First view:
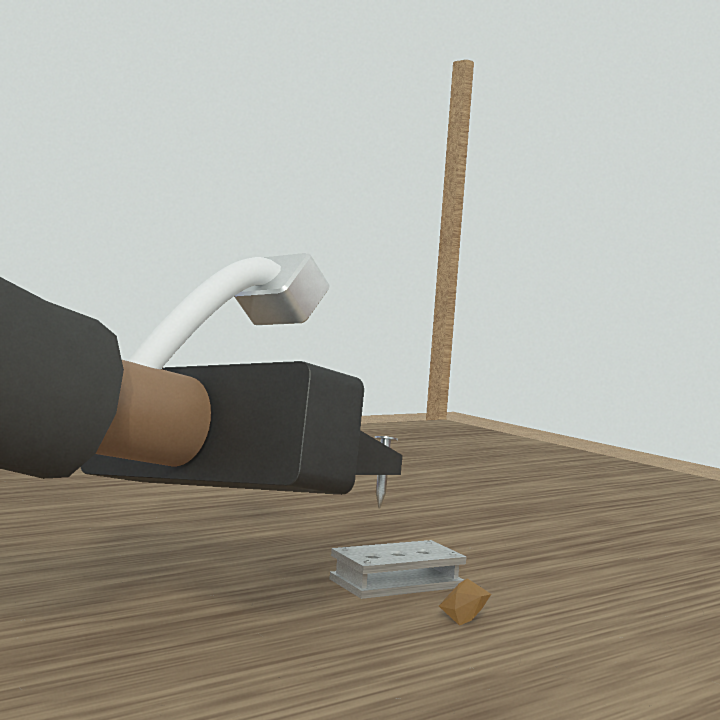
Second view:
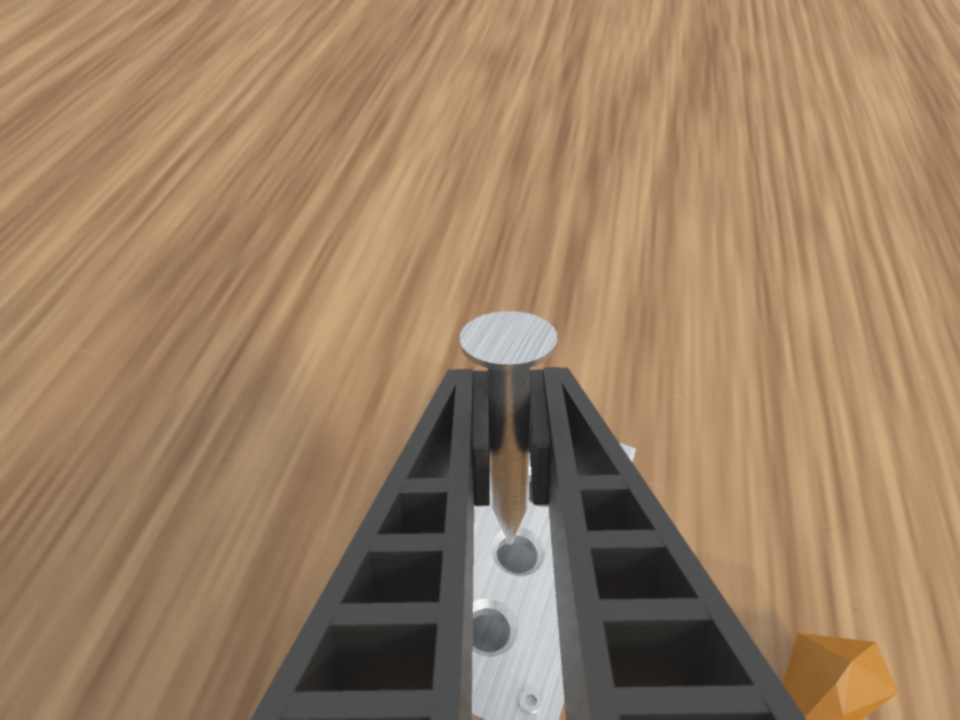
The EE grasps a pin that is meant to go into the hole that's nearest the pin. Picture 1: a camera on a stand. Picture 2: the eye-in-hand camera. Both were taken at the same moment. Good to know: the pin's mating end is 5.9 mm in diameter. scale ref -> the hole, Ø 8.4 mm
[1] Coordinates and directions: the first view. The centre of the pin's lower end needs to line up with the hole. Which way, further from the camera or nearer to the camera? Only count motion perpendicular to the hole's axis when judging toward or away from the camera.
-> Nearer

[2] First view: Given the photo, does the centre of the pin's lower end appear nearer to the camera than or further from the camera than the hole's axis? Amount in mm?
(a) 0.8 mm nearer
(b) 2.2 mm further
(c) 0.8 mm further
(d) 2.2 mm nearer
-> b

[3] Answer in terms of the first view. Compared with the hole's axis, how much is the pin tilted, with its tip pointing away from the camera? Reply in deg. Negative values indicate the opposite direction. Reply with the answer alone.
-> -15

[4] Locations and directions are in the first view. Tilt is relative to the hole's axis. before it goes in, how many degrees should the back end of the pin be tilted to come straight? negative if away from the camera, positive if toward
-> +15°

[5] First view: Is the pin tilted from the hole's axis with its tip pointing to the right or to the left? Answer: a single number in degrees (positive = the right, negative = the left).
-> -1

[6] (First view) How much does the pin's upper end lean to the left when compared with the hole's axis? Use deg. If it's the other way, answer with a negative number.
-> -1

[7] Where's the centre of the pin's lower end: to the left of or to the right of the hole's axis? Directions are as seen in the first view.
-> Right

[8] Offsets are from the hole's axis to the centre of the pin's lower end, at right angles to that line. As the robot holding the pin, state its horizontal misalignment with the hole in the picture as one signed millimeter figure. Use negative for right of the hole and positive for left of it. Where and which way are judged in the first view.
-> -1.9 mm
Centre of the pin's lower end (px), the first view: x=379, y=508
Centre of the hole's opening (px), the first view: x=372, y=555
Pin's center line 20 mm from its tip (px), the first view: x=382, y=472
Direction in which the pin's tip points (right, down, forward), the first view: [-0.10, 0.98, -0.18]
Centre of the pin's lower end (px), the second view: x=510, y=542
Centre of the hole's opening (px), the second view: x=489, y=627
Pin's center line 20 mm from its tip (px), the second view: x=509, y=449
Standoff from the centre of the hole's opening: 26.5 mm
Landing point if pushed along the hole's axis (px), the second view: x=490, y=611
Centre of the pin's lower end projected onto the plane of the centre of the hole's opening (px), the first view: x=375, y=554
